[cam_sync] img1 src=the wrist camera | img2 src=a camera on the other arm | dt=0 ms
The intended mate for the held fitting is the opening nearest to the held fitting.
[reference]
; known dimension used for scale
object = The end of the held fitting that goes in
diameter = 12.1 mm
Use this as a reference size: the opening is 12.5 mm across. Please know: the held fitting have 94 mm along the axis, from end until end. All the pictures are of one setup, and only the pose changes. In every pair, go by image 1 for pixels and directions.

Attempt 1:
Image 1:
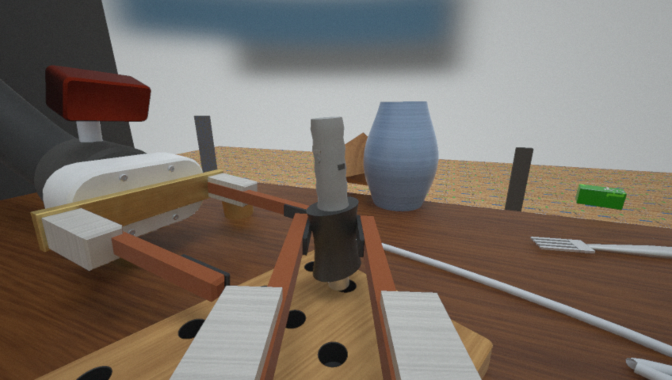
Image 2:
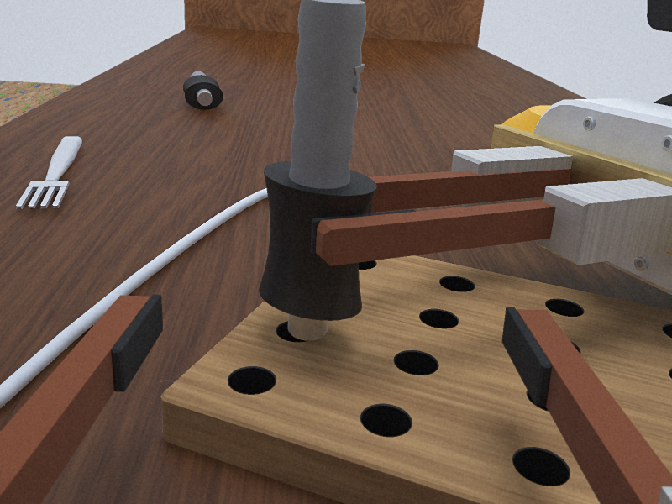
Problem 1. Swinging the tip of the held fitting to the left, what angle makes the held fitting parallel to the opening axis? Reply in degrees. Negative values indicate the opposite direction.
3.2
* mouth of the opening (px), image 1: (345, 285)
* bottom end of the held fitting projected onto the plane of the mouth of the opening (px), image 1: (338, 287)

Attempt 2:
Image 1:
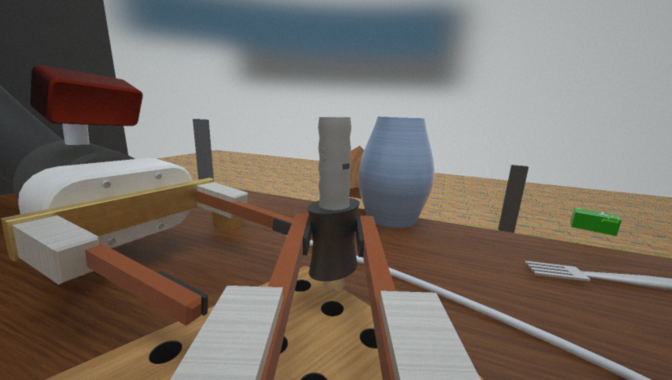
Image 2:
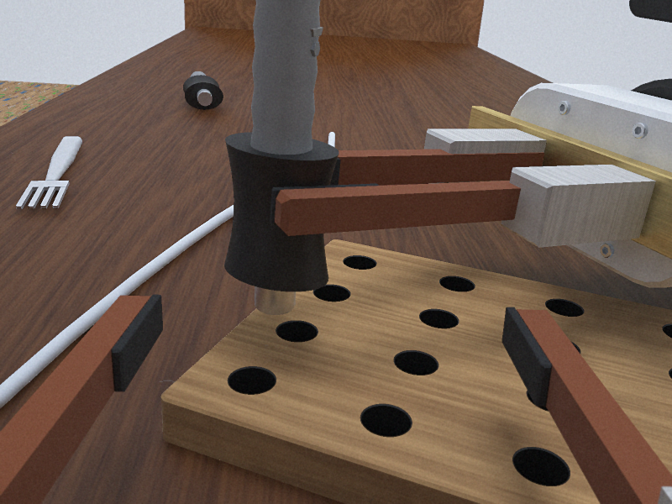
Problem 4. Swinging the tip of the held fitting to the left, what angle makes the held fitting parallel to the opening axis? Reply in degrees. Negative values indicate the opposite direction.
1.6
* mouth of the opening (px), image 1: (332, 308)
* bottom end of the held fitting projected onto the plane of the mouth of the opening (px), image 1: (333, 299)

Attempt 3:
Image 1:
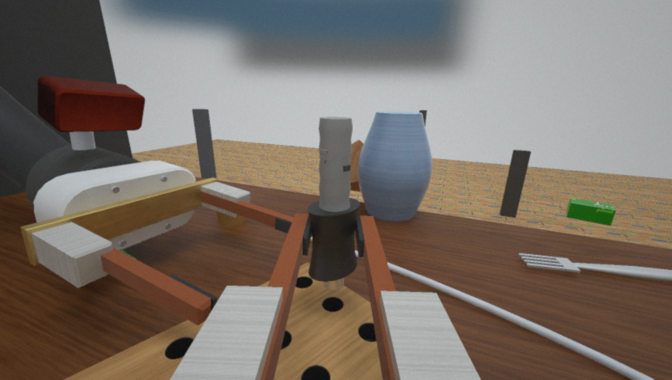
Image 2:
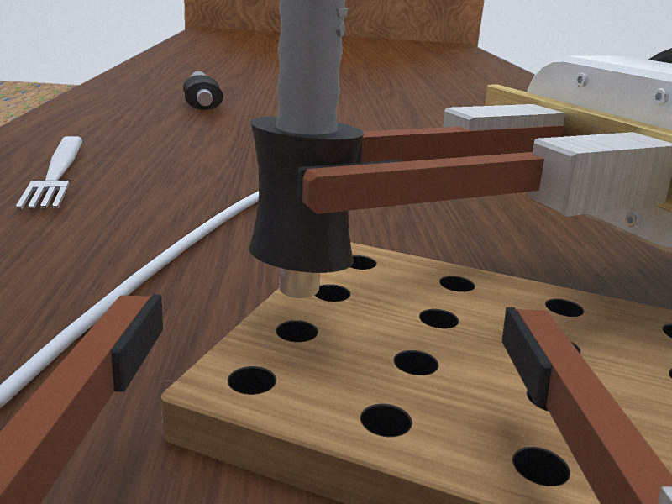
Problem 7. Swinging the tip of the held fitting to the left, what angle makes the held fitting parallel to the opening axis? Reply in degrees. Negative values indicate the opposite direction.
0.0
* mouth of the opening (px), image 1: (332, 304)
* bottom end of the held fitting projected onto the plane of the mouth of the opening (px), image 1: (332, 304)
